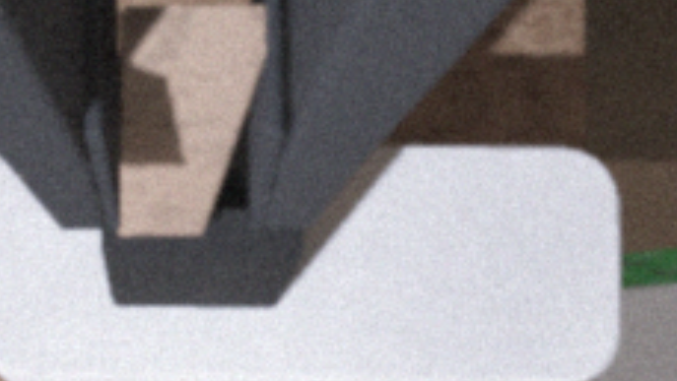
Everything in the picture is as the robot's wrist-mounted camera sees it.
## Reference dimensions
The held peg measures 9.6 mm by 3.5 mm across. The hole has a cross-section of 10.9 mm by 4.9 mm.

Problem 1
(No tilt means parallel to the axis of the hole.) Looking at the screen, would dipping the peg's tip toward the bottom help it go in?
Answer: Yes

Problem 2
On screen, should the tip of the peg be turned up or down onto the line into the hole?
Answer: down

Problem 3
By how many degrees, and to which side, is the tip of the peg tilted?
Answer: 2° to the left

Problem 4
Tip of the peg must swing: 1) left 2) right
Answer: 2

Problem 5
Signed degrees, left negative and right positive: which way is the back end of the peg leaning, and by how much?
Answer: +2°

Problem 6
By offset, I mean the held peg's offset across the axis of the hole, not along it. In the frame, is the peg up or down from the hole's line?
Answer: It's down from the line in the frame.

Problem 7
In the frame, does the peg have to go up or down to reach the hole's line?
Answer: It has to go up in the frame.

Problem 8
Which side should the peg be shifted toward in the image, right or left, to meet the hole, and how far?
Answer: Right, 5 mm

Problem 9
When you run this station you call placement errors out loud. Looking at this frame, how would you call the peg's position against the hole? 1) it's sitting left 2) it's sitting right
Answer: 1

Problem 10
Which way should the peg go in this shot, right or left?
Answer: It should go right.
